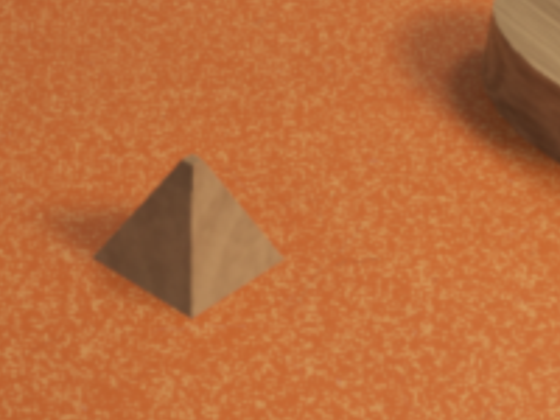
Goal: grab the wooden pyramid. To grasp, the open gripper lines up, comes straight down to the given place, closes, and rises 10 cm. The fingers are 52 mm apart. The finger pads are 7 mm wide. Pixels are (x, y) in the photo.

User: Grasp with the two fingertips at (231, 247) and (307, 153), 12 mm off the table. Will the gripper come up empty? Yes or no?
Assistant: Yes
